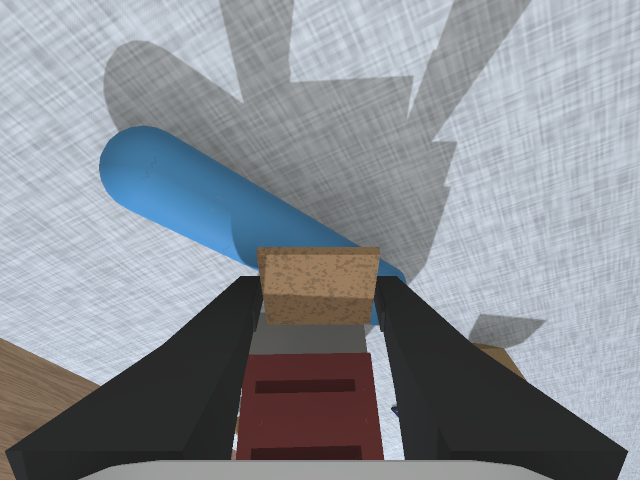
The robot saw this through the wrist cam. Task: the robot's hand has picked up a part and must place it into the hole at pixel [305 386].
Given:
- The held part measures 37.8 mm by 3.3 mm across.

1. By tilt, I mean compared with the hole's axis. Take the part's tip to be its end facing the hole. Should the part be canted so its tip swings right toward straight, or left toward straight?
Left
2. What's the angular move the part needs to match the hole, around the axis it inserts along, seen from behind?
2 degrees counterclockwise
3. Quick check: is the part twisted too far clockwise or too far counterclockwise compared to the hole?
clockwise
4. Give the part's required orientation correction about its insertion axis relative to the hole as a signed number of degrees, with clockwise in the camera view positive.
-2°
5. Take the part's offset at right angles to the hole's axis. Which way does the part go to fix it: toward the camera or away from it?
Toward the camera, 12.8 mm.
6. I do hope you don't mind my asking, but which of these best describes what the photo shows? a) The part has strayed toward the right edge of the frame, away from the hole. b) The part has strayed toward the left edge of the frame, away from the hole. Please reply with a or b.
a
